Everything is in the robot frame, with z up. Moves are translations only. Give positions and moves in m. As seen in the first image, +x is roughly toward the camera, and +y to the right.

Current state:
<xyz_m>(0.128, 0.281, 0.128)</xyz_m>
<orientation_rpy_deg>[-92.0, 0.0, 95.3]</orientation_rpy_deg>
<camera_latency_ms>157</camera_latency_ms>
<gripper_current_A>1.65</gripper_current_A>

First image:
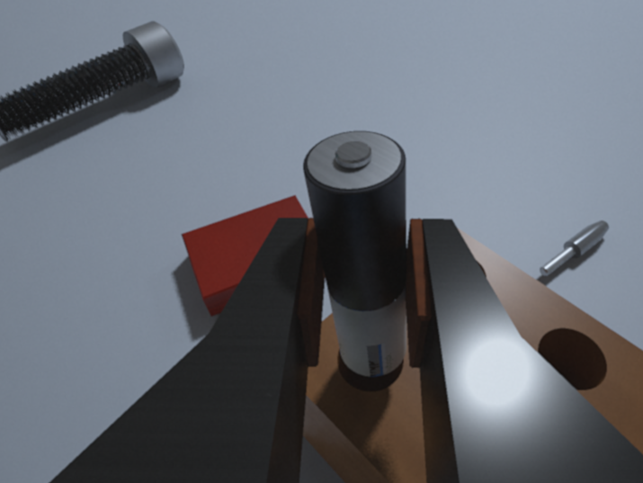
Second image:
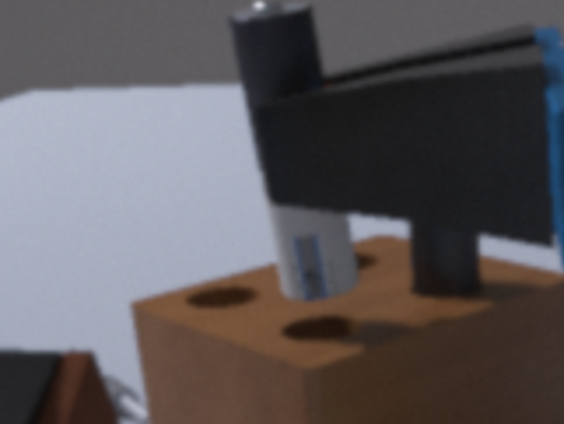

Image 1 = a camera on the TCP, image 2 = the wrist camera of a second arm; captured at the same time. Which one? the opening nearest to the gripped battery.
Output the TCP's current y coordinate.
0.281
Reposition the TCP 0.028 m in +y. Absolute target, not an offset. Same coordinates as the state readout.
(0.128, 0.309, 0.128)
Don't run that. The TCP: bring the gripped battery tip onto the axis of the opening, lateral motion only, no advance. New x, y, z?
(0.127, 0.280, 0.128)
